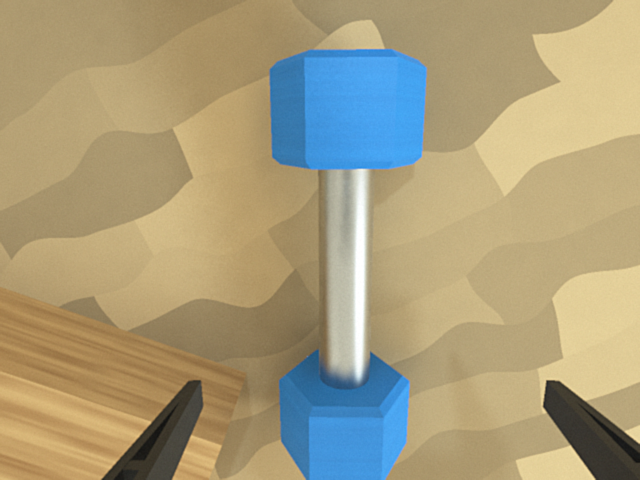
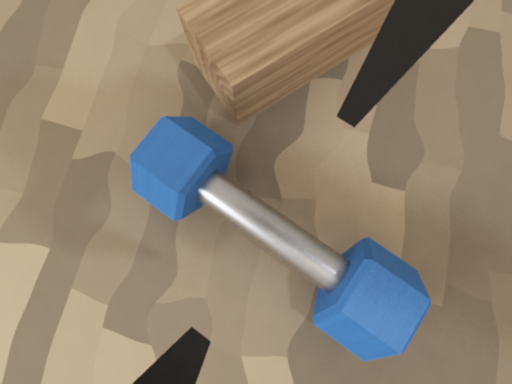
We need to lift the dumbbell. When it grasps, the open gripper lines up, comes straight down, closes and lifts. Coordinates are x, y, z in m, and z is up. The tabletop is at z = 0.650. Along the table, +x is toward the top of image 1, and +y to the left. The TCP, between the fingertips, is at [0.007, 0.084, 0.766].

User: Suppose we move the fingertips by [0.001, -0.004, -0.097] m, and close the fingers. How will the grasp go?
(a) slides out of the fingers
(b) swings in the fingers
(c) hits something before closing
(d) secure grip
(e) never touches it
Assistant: d
